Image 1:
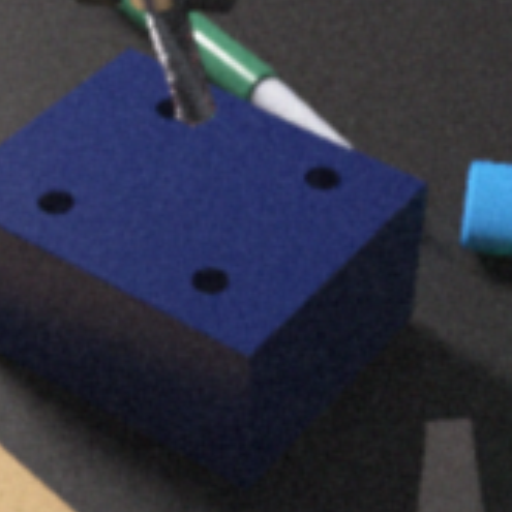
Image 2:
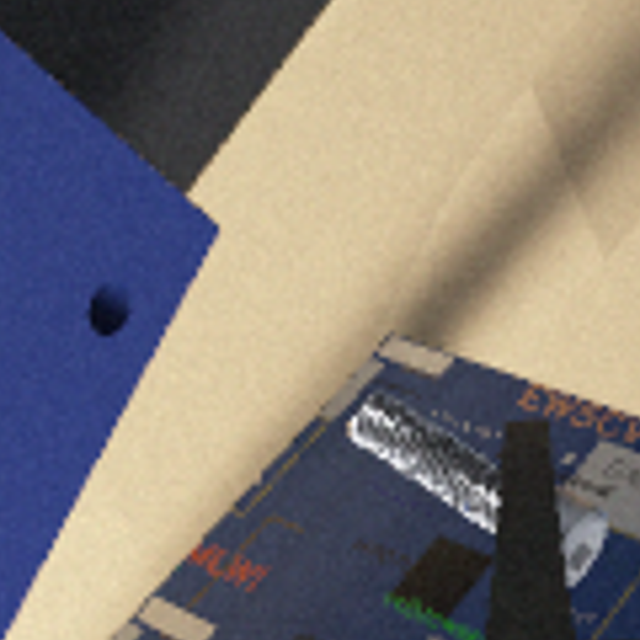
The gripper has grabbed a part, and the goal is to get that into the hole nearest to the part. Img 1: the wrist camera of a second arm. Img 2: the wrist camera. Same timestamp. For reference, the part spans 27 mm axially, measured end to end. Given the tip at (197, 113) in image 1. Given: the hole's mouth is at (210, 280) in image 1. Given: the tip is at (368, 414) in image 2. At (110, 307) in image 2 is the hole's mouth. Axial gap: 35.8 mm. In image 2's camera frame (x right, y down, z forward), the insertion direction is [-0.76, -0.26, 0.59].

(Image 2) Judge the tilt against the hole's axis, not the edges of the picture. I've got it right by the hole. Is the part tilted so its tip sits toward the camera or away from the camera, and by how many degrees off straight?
Tip toward the camera, 6°
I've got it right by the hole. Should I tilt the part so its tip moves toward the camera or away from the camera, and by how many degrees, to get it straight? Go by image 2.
Tip away from the camera, 6°
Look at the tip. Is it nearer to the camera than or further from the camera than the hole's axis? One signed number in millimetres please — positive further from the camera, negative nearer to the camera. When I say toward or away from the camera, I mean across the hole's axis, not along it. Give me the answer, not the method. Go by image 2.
+2.3
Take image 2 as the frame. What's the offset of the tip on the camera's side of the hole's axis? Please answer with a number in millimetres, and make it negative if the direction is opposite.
-2.3
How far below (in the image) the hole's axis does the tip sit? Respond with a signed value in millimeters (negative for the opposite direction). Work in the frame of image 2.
+1.0
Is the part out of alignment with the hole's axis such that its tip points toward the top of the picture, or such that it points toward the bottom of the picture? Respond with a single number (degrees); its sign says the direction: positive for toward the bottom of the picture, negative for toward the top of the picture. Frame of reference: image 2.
-12
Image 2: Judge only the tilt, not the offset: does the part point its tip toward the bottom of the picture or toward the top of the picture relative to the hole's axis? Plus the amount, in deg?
up, 12°
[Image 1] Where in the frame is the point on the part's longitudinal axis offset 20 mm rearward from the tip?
(164, 3)
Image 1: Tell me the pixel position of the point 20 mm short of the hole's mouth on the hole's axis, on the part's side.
(210, 188)
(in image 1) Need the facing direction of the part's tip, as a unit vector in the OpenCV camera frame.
[0.20, 0.64, 0.74]
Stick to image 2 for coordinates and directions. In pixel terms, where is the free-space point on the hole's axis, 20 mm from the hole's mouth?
(242, 357)
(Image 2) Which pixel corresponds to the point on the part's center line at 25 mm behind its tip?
(564, 544)
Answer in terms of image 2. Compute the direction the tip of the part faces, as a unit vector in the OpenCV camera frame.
[-0.73, -0.47, 0.50]
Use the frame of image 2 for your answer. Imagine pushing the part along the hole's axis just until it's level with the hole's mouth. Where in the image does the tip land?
(120, 321)
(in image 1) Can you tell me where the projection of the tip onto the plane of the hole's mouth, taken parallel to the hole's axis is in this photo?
(199, 287)
